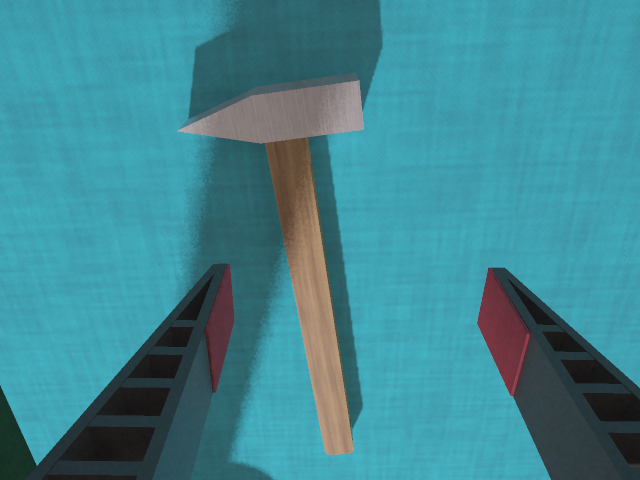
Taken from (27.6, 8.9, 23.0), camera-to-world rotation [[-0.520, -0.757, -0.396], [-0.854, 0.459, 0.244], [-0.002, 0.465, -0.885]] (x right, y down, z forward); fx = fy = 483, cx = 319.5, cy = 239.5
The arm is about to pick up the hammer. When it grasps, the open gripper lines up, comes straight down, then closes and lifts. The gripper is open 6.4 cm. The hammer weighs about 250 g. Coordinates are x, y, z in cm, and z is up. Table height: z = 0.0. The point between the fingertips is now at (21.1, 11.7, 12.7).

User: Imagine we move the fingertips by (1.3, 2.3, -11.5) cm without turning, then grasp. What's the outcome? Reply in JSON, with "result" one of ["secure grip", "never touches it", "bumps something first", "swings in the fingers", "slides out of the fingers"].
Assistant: {"result": "secure grip"}

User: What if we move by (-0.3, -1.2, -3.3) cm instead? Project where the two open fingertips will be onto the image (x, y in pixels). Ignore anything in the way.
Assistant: (287, 223) and (492, 226)
